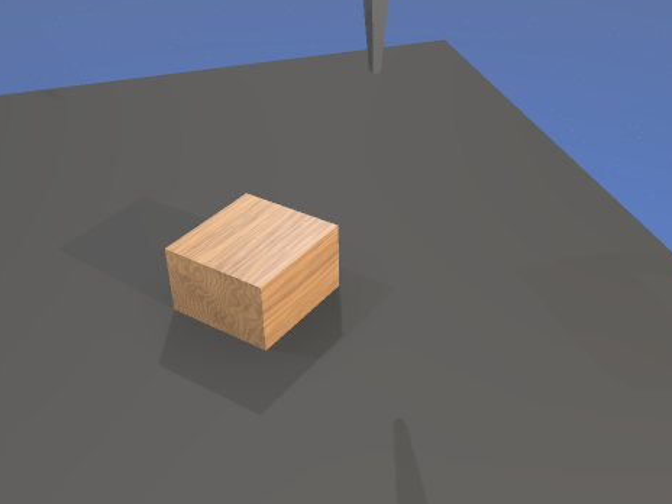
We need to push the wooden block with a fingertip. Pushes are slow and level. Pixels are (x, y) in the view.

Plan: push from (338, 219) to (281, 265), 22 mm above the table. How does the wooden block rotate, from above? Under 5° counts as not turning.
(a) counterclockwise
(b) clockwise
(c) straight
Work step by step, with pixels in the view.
In the view, it goes mostly left.
The center of mass is at (255, 267).
The push's line passes below the center of mass.
Pushing left, below the center of mass, turns it clockwise.
Answer: b
